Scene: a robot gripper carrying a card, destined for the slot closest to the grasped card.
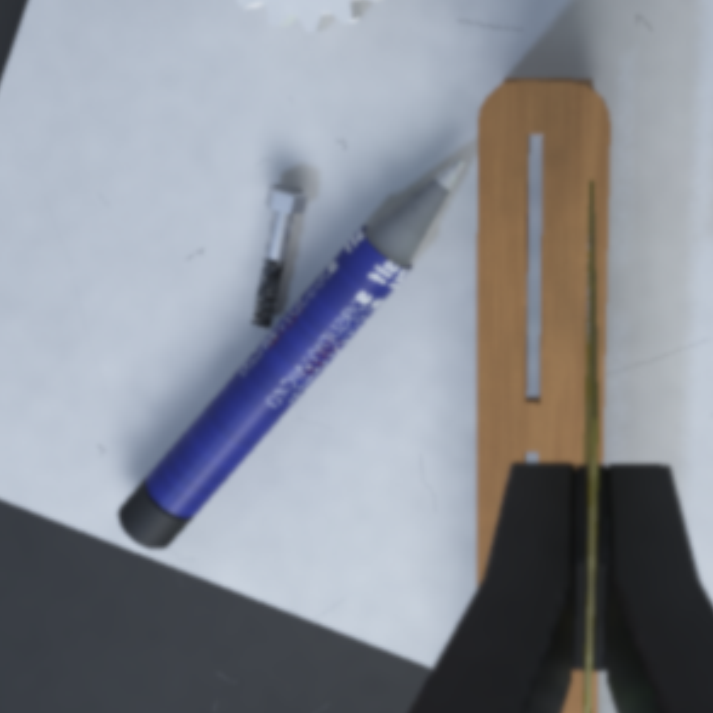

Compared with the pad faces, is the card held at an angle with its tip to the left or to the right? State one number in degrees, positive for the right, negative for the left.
0

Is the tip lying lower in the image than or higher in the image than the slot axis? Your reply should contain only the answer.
Lower

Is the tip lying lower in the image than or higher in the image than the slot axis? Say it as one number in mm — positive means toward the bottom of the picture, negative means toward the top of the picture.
4.6

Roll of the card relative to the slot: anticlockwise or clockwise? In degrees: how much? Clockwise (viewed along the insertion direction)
0°

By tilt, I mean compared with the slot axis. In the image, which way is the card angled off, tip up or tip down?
Tip up

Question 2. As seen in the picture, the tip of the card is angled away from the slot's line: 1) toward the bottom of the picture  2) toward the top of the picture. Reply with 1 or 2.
2

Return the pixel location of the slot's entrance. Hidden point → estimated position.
(534, 271)

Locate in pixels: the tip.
(588, 313)

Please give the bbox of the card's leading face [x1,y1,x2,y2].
[583, 187, 593, 429]

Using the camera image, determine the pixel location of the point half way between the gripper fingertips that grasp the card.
(589, 515)

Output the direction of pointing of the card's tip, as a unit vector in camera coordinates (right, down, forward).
[0.00, -0.36, 0.93]

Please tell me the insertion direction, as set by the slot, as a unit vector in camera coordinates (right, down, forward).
[0.00, -0.20, 0.98]

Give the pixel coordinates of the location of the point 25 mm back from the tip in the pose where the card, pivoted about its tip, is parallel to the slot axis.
(589, 351)

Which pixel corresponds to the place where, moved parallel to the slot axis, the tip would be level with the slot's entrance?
(588, 293)
